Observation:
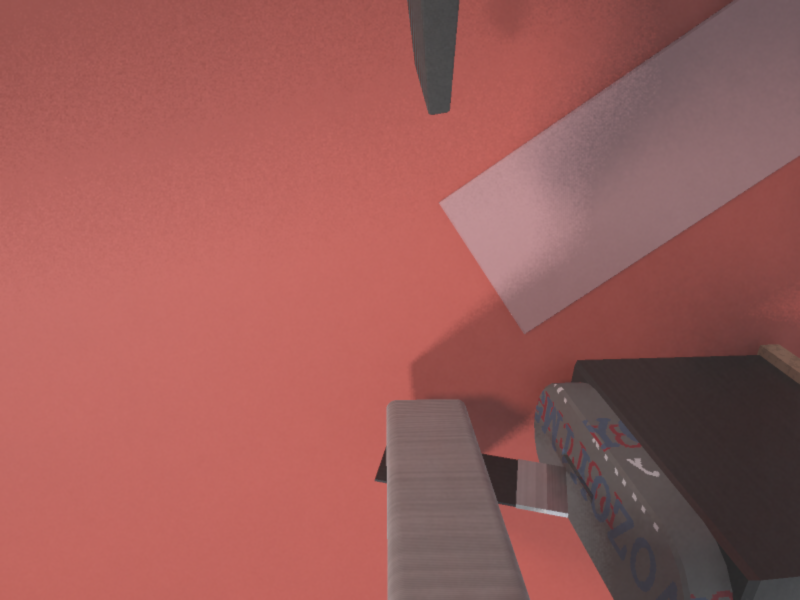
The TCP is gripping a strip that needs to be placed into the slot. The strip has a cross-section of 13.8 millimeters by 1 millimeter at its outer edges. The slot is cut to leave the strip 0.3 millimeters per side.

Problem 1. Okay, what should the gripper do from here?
Tilt the strip's tail end 13.6 degrees toward the bottom of the picture and 16.0 degrees nearer to the camera, pivoting on its tip. Move the strip 3.1 mm toward the top of the picture. Then slide it straight in.
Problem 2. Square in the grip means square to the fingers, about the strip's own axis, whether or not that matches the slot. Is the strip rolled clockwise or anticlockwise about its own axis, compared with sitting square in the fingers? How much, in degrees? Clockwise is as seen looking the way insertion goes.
13.0 degrees clockwise
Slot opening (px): (576, 474)
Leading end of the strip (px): (566, 491)
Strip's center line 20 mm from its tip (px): (468, 473)
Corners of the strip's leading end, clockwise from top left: (565, 467), (568, 513), (567, 517), (564, 470)
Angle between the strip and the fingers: 101.5 degrees
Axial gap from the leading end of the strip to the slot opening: 2.6 mm
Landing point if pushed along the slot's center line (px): (578, 490)
